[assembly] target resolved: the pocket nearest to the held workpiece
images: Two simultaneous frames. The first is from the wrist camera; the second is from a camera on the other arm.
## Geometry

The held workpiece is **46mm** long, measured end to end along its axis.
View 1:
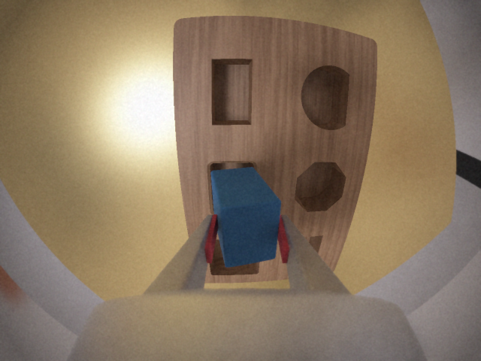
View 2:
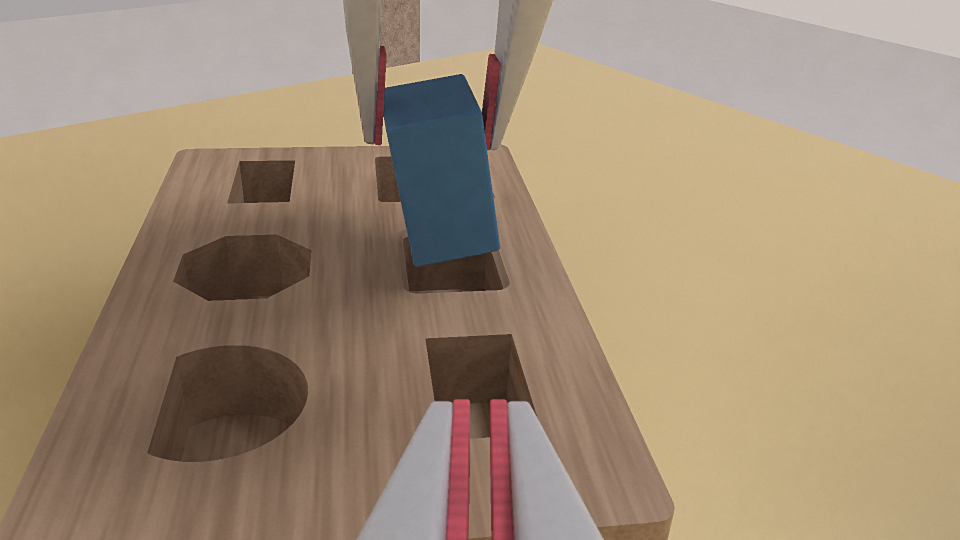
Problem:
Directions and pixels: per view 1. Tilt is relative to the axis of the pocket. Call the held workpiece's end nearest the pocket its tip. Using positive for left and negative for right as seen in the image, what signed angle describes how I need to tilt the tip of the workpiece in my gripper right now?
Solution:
-10°

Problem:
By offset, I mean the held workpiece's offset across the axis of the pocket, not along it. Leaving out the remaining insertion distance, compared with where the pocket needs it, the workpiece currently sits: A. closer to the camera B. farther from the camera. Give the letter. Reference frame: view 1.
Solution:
A

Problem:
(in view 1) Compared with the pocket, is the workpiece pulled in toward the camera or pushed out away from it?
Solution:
Pulled in

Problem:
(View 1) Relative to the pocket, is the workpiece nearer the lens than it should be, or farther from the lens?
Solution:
Nearer
